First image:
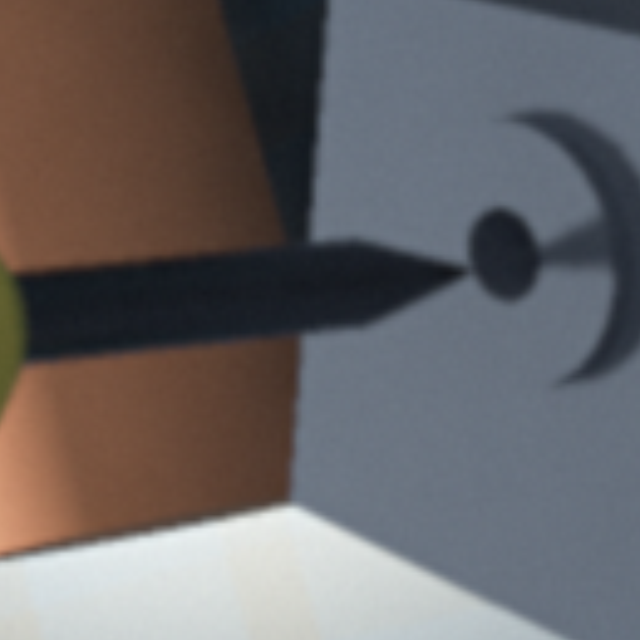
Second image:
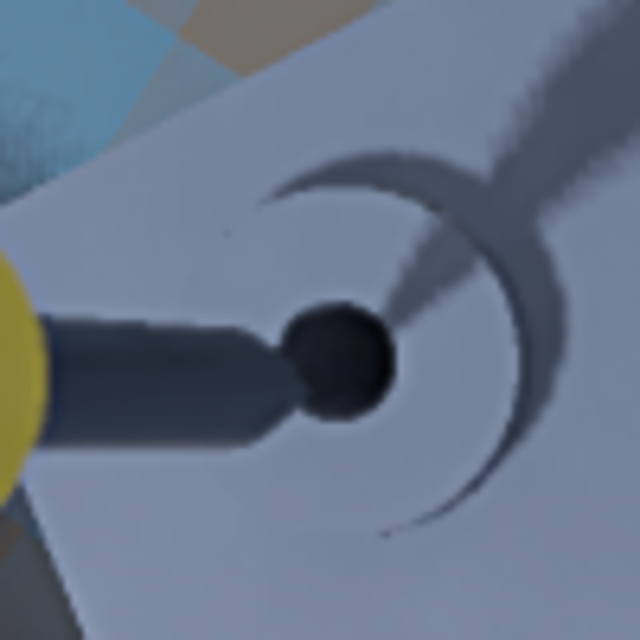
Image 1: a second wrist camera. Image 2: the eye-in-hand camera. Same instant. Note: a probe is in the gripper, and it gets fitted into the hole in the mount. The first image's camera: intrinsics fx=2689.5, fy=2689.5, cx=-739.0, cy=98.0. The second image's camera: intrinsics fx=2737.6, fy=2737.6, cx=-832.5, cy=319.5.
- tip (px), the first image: (464, 271)
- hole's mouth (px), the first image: (503, 254)
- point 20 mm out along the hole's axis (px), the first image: (214, 293)
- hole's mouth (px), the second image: (335, 361)
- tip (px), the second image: (308, 390)
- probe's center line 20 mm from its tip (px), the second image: (84, 383)
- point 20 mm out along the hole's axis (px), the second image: (117, 365)
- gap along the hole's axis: 1.9 mm
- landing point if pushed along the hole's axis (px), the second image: (327, 390)
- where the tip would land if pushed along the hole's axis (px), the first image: (490, 268)

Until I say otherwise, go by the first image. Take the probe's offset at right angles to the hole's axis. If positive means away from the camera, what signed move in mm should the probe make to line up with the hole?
-1.1 mm

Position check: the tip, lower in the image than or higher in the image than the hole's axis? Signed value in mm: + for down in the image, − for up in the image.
0.7

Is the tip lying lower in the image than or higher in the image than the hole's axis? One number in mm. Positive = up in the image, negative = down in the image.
-0.7

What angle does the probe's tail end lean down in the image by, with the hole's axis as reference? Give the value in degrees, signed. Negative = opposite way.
-1

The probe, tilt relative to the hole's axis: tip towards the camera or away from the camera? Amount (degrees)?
away, 1°

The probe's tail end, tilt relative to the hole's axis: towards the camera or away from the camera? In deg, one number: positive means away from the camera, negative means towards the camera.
-1
